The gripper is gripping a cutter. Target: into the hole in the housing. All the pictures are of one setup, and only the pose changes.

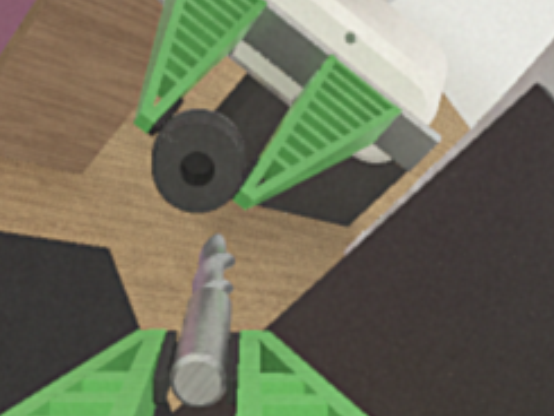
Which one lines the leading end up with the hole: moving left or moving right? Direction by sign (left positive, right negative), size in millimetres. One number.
5
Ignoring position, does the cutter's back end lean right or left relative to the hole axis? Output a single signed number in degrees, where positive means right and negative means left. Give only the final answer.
-3
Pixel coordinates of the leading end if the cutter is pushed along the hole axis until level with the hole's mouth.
(218, 243)
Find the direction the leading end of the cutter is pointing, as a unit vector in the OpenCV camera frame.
[0.02, -0.22, 0.98]

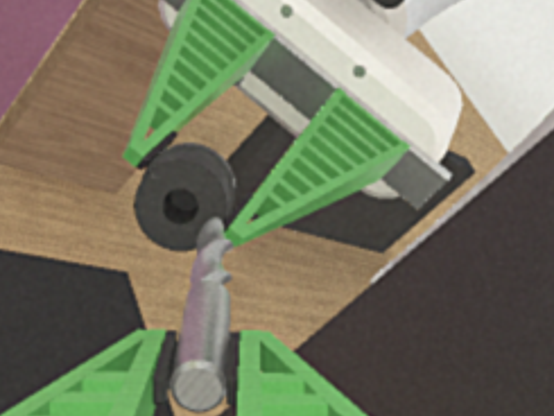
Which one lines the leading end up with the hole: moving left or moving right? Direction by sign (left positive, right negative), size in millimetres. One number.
9
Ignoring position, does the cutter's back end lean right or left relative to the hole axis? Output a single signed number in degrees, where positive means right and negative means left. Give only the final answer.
0
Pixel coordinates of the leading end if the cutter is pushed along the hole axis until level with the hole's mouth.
(216, 233)
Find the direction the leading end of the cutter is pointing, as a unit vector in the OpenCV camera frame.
[0.01, -0.28, 0.96]

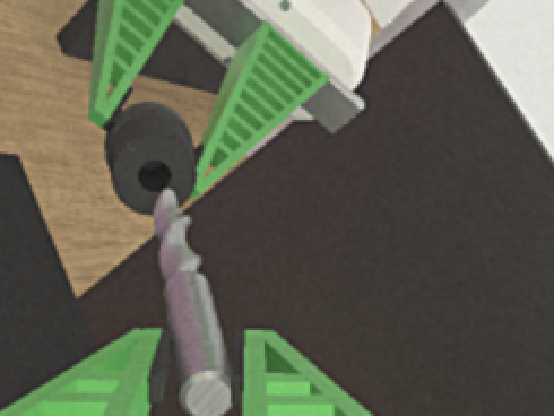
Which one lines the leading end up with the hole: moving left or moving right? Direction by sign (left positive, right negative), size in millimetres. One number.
2
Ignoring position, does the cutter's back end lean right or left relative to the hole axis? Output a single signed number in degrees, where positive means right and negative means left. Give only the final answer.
0
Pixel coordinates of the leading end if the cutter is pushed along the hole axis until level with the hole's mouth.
(162, 176)
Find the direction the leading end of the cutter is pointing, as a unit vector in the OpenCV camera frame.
[-0.15, -0.38, 0.91]

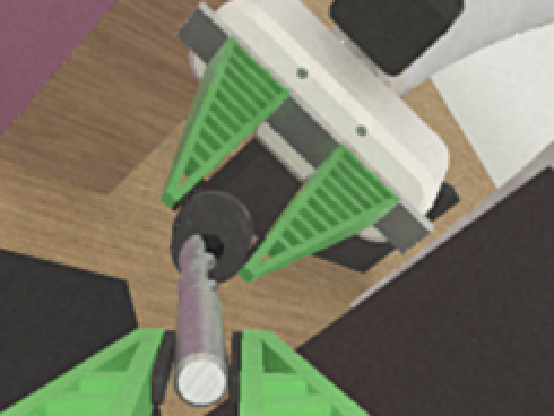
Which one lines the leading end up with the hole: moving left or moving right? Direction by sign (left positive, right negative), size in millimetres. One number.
-1
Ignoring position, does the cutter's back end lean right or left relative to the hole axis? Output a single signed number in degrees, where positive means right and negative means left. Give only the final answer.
4
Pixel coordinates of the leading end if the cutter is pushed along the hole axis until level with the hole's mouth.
(205, 223)
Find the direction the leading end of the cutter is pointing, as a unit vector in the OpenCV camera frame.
[-0.06, -0.21, 0.98]
